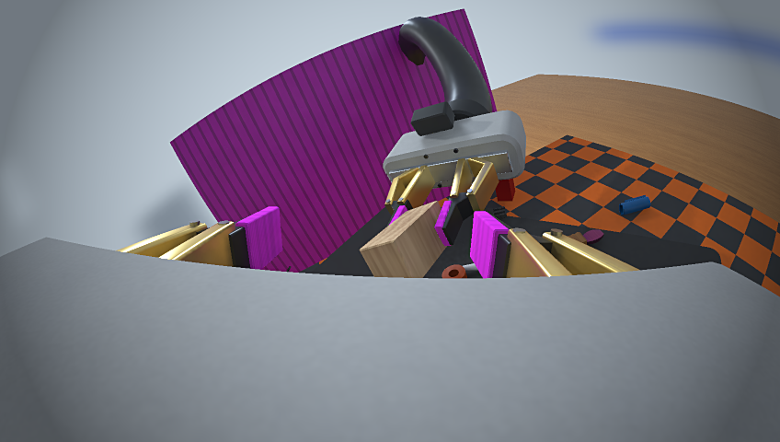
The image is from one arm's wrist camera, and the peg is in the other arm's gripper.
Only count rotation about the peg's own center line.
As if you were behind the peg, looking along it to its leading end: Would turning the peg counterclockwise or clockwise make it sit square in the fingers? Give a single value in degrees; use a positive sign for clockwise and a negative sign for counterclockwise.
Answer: -12
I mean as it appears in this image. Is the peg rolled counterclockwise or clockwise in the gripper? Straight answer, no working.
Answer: counterclockwise
